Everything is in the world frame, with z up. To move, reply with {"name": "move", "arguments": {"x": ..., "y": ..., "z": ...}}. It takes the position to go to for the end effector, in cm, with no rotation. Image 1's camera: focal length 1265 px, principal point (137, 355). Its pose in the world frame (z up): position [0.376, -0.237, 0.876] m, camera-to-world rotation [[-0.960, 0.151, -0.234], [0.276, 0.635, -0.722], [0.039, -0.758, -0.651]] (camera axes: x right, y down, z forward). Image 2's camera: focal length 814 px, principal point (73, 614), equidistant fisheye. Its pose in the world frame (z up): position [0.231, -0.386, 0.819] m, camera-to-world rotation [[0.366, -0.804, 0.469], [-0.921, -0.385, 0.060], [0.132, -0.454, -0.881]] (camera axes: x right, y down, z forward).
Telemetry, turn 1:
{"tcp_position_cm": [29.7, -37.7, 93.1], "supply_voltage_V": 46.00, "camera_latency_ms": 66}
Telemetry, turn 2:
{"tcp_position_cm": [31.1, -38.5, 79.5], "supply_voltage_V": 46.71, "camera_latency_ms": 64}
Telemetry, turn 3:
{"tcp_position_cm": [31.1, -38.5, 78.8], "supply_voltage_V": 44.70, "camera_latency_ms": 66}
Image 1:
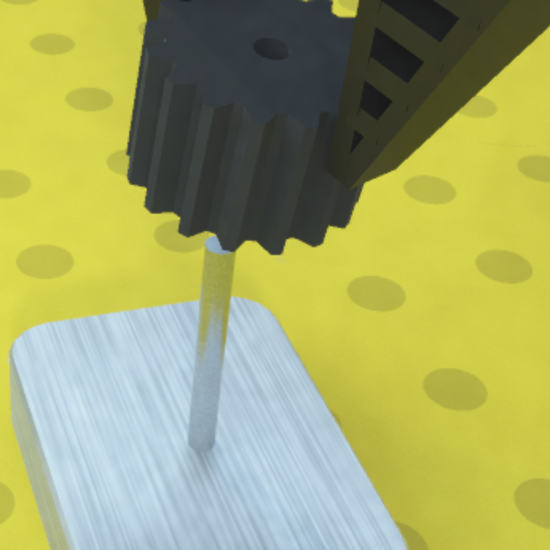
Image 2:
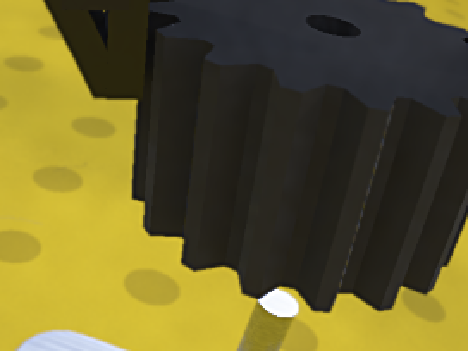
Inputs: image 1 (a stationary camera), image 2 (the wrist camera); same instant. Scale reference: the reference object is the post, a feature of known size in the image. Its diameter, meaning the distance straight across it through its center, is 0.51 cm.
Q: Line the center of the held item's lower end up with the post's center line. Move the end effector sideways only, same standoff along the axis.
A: {"name": "move", "arguments": {"x": 31.2, "y": -38.7, "z": 78.8}}
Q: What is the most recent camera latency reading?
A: 66 ms
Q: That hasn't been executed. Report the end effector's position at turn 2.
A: [31.1, -38.5, 79.5]
